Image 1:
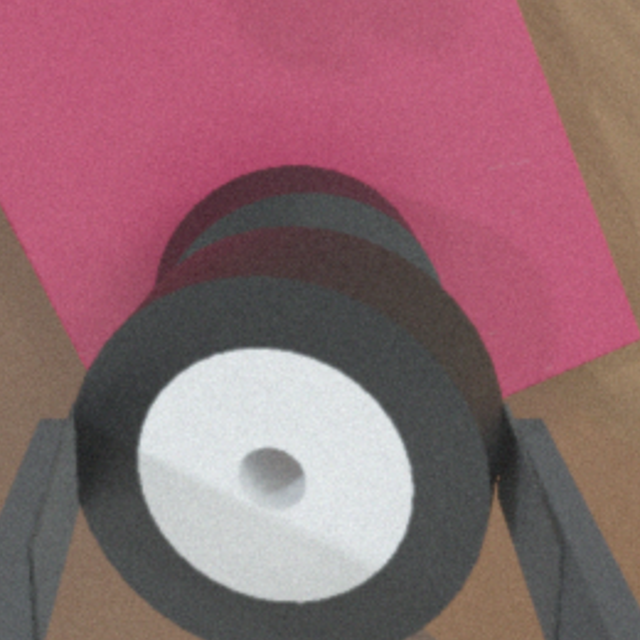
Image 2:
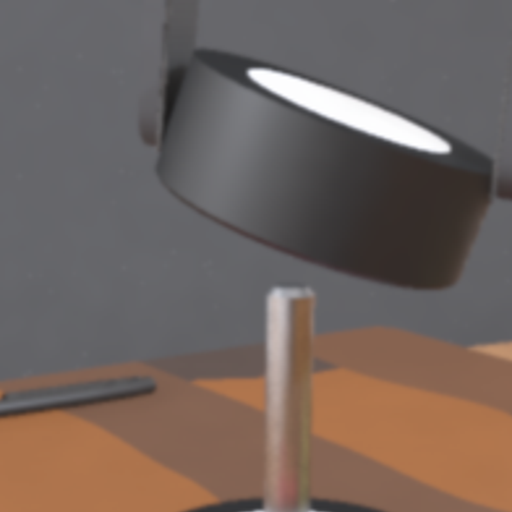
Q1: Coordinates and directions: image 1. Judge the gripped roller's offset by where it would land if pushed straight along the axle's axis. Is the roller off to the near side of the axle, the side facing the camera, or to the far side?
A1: near
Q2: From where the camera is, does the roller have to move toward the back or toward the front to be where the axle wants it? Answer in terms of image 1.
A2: back
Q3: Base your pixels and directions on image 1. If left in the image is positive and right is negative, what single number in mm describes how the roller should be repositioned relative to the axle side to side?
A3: -2.3 mm
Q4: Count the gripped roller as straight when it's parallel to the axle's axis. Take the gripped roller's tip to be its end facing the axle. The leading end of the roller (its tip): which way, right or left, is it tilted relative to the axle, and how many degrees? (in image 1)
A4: Right, 18°
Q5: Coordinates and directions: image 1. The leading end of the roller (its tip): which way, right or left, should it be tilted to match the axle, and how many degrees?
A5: Left, 18°
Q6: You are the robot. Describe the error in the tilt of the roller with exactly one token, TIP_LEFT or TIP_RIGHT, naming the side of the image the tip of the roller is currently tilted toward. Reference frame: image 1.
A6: TIP_RIGHT
